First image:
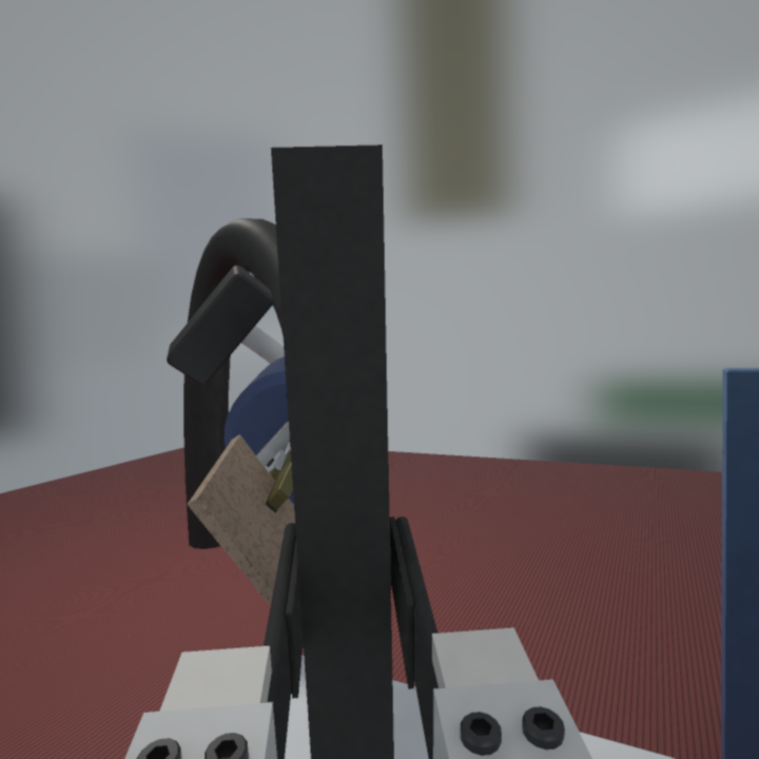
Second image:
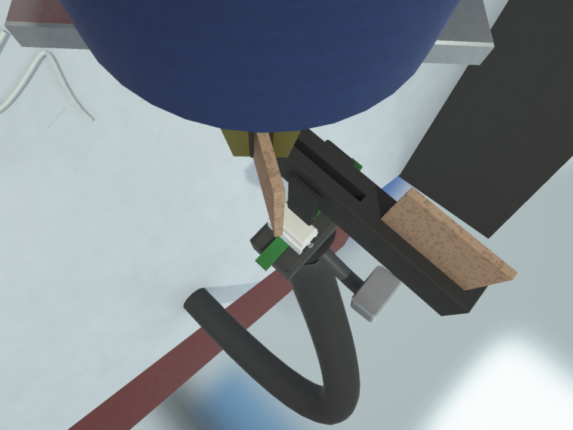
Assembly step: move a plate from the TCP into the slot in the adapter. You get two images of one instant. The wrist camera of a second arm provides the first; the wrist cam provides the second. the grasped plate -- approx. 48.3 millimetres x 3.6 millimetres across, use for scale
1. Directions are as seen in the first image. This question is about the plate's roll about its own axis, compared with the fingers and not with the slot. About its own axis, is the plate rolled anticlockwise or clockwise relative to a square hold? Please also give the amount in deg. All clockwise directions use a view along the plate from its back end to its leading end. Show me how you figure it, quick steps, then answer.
Across its leading end, its midline runs from (192, 501) to (296, 629)
Square in the fingers, that would run from (176, 515) to (312, 617)
So it's rolled about 14° anticlockwise
Final answer: Anticlockwise, 14 deg

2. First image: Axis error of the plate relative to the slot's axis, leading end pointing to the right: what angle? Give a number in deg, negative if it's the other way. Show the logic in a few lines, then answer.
Leading end at (246, 567)
30 mm back along its center line: (264, 516)
If it were straight, that would be at (268, 515)
The difference has a component of 3.3 px to the left
At about 3.03 px/mm, that's 3.3 / 3.03 = 1.1 mm
Its back end leans asin(1.1 / 30) = 2° that way, so its leading end points to the right
Final answer: +2

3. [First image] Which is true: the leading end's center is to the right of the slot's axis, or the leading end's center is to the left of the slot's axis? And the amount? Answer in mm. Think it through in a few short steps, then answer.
Leading end at (246, 567), slot at (349, 542)
Gap along the axis ≈ 6.5 mm
Pushed straight in, it lands at (240, 581)
Its miss has a component of 94.6 px to the left
Scale that way ≈ 3.8 px/mm
Offset = 94.6 / 3.8 = 24.9 mm
Final answer: Left, 24.9 mm

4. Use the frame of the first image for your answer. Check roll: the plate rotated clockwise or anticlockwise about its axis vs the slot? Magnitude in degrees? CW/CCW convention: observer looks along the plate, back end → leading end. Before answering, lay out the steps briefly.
Across its leading end, its midline runs from (192, 501) to (296, 629)
Matched to the slot, that would run from (239, 487) to (252, 642)
So it's rolled about 32° clockwise
Final answer: Clockwise, 32 deg

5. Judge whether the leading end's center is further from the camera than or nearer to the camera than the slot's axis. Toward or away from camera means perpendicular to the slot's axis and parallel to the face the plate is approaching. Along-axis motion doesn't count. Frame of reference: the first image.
Further

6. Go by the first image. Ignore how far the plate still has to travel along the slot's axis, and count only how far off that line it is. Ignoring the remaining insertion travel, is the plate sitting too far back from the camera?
Yes.
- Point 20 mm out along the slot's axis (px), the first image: (353, 506)
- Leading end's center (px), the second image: (264, 185)
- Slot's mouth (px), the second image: (323, 165)
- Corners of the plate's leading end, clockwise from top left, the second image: (248, 139), (255, 138), (282, 235), (274, 237)
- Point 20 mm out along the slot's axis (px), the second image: (331, 144)
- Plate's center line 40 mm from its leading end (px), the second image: (261, 141)
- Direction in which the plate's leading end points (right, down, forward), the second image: [-0.03, 0.29, 0.96]
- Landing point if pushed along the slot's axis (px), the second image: (264, 191)

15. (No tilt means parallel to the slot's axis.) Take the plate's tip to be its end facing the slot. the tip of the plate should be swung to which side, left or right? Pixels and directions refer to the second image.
left

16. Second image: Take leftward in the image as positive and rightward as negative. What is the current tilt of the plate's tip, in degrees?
-2°
